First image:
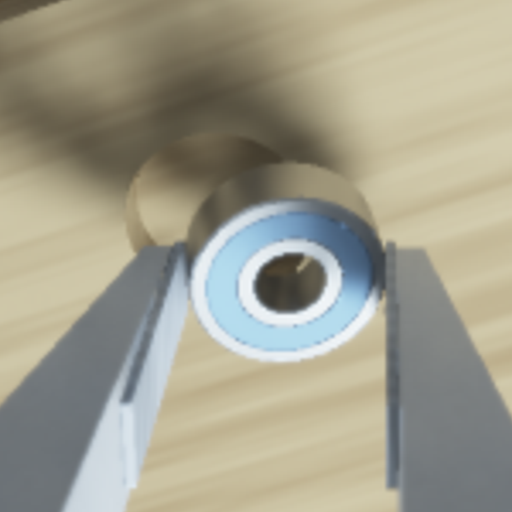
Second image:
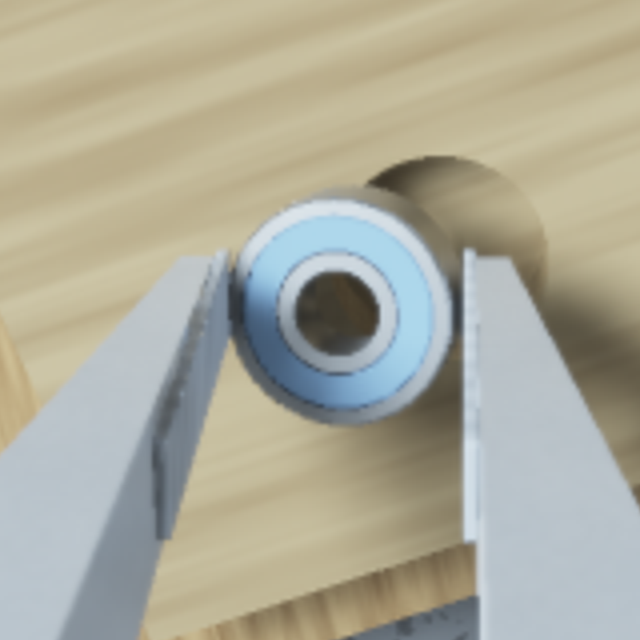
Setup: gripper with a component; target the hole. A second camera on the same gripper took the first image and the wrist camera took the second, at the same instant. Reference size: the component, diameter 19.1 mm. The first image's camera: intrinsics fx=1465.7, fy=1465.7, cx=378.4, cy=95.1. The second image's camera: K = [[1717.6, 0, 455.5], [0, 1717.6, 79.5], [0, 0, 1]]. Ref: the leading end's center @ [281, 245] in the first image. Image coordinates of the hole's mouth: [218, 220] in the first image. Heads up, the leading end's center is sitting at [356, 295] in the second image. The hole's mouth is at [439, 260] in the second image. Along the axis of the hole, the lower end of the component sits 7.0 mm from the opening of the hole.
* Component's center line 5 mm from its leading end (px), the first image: [288, 274]
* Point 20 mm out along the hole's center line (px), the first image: [192, 310]
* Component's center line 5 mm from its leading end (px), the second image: [341, 308]
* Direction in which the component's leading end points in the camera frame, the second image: [0.19, -0.09, 0.98]
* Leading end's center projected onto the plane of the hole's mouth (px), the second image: [359, 266]
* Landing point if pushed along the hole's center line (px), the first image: [287, 216]

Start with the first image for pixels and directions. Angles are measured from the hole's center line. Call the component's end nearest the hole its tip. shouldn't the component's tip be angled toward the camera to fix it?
no

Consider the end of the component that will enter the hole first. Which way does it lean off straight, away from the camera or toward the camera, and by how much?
Toward the camera, 6.3°

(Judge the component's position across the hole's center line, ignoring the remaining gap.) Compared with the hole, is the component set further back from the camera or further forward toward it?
Further forward

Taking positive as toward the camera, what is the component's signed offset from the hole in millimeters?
+2.2 mm

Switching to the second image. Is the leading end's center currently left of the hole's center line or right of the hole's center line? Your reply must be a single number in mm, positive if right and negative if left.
-7.1

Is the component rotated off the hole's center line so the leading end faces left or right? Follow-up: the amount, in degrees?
Right, 12.2°

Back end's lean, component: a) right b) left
b
